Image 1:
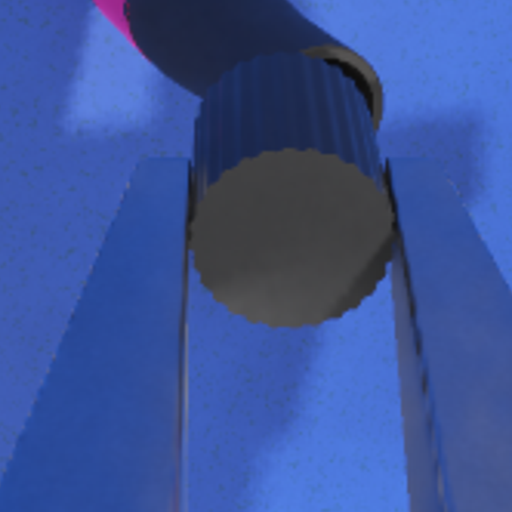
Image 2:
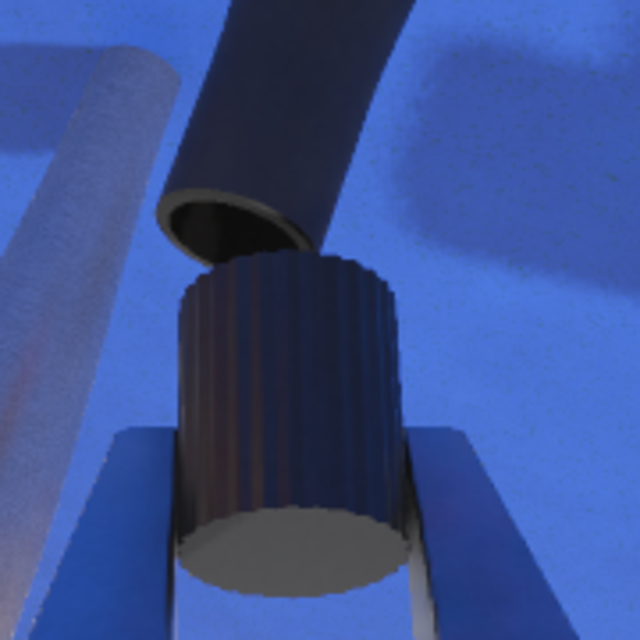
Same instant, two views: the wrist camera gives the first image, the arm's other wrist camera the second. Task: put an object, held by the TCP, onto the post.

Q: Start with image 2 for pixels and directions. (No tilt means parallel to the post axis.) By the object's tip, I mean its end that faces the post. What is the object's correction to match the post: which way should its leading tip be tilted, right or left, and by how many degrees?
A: Right, 17 degrees
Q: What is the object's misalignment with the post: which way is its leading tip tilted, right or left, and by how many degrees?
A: Left, 17 degrees
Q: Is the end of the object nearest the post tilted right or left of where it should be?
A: left
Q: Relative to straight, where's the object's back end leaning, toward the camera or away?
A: It's leaning toward the camera.
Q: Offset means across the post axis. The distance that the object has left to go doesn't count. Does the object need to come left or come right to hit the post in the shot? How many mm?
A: Left, 6.8 mm
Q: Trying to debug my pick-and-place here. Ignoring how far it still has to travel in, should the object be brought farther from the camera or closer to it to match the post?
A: Farther
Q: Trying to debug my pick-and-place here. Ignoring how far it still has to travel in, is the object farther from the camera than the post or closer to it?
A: Closer
